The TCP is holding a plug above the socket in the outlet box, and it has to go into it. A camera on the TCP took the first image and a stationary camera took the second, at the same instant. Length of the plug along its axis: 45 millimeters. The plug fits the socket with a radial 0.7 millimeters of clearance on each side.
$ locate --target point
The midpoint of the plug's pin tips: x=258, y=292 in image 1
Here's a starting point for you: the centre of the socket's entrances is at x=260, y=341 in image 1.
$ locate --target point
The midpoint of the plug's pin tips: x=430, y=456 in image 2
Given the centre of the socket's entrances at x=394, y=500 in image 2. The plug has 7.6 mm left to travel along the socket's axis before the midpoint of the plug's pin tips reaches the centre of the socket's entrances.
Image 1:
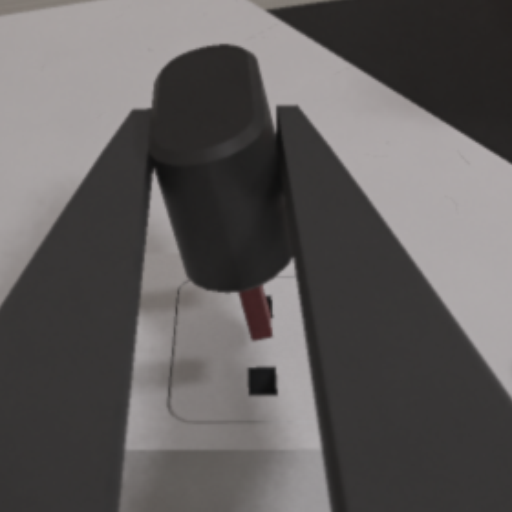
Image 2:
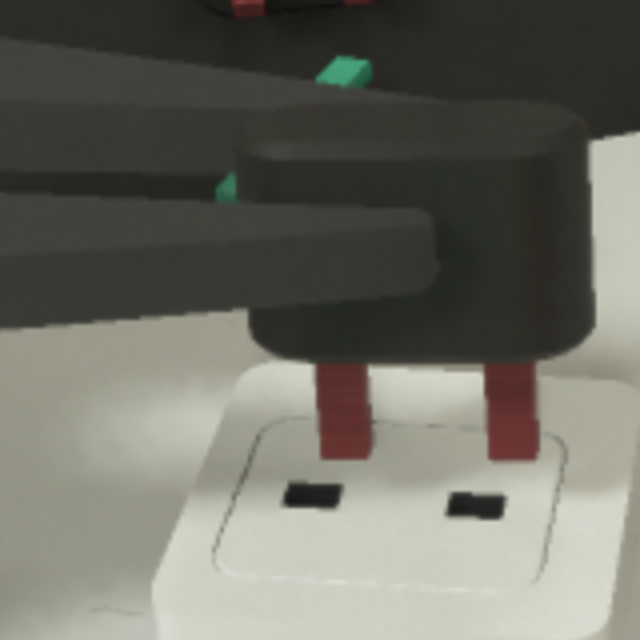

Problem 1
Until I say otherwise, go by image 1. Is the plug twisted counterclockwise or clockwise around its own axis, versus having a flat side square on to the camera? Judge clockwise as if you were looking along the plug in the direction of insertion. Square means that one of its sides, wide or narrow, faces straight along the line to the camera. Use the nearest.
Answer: Clockwise
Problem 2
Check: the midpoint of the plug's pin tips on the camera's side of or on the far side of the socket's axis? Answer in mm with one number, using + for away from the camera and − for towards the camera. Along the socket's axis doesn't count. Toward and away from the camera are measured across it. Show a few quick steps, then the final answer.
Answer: Image 1: leading end at x=258, y=292, socket at x=260, y=341
Image 2: leading end at x=430, y=456, socket at x=394, y=500
Let g be the gap along the axis, d the offset away from image 1's camera, and s the offset to the right in image 1
s ≈ -0.4 mm
In image 1 it looks 9.3 mm out along the axis: 0.79 g + 0.62 d = 9.3
In image 2 it looks 5.2 mm across the axis (right is positive): 0.97 d - 0.25 s = 5.2
Solving: g = 7.6 mm, d = 5.3 mm
Final answer: 5.3
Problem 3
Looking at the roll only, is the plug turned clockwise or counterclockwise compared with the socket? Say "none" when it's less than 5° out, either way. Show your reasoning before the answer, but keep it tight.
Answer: Across its leading end, its midline runs from x=248, y=294 to x=268, y=290
Matched to the socket, that would run from x=248, y=293 to x=268, y=290
So it's rolled about 2° counterclockwise
Final answer: none
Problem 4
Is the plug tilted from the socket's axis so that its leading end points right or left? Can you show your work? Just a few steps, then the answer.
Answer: Leading end at x=258, y=292
30 mm back along its center line: x=223, y=163
If it were straight, that would be at x=257, y=156
The difference has a component of 33.9 px left
At about 5.3 px/mm, that's 33.9 / 5.3 = 6.4 mm
Its rear end leans asin(6.4 / 30) = 12° that way, so its leading end points right
Final answer: Right
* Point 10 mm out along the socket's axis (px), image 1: x=260, y=298
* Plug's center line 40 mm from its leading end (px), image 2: x=411, y=163
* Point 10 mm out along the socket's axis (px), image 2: x=389, y=440
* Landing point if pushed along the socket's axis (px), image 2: x=433, y=502
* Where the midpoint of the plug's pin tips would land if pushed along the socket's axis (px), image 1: x=258, y=324
